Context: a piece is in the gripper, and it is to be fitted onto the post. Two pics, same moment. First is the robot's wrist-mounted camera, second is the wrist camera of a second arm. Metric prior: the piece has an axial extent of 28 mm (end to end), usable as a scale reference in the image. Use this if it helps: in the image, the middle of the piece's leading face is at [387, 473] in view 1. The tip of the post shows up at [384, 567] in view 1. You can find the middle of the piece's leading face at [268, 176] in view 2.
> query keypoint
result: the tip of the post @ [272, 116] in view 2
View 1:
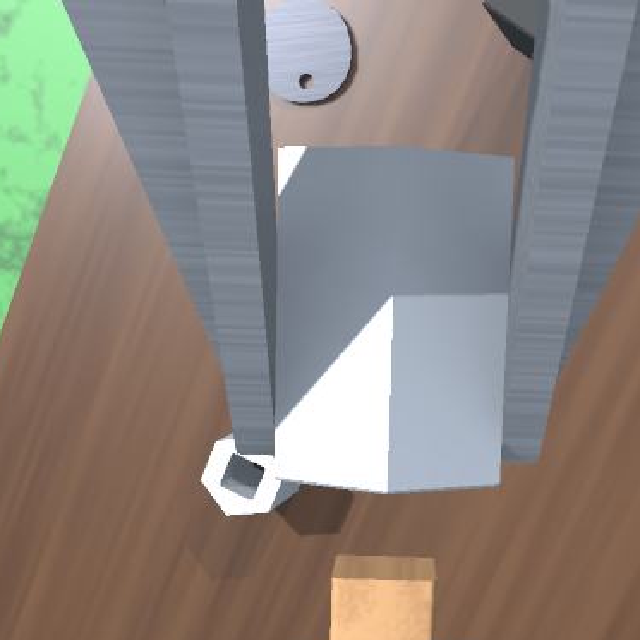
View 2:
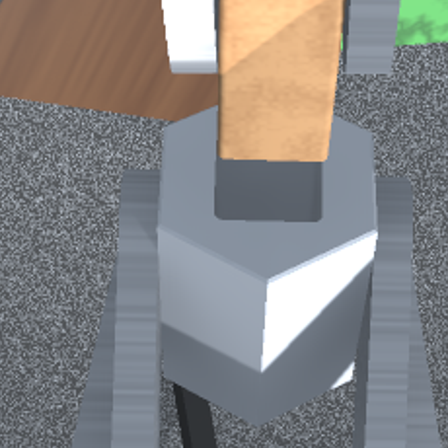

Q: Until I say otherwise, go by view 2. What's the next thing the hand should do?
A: It's lined up and straight, so push it straight on.
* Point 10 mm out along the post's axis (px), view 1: [387, 462]
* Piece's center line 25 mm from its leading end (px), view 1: [395, 197]
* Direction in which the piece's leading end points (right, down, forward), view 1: [-0.04, 0.98, 0.17]
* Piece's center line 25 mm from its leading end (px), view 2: [259, 314]
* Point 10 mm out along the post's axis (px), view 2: [268, 183]
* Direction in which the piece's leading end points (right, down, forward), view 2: [0.10, -0.60, -0.79]
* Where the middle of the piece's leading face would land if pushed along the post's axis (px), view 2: [272, 116]
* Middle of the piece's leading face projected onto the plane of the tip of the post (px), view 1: [384, 567]
